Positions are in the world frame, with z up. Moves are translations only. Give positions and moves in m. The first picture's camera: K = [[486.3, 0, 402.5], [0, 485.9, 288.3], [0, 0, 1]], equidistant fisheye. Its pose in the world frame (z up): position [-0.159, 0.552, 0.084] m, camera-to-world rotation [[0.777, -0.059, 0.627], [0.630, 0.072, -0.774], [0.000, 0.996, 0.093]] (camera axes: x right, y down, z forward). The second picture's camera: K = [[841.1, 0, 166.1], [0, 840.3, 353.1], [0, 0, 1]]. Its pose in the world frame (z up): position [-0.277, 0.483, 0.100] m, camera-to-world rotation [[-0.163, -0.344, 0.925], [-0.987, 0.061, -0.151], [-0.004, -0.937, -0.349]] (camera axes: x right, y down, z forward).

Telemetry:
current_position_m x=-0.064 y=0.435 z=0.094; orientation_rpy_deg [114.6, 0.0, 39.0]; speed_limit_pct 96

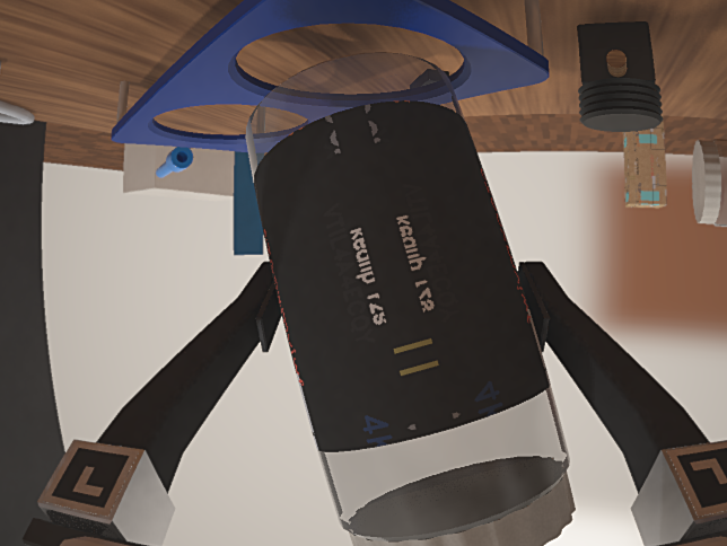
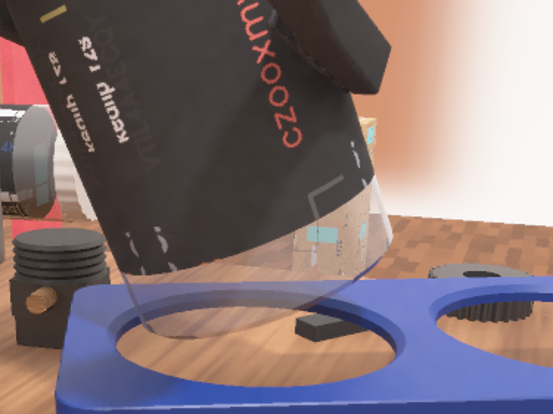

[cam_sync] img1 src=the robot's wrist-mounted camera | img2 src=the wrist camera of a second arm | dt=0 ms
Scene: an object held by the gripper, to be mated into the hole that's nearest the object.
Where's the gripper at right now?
x=-0.064 y=0.435 z=0.094

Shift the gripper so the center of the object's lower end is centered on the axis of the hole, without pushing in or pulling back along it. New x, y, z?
x=-0.066 y=0.438 z=0.094

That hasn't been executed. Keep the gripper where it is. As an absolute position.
x=-0.064 y=0.435 z=0.094
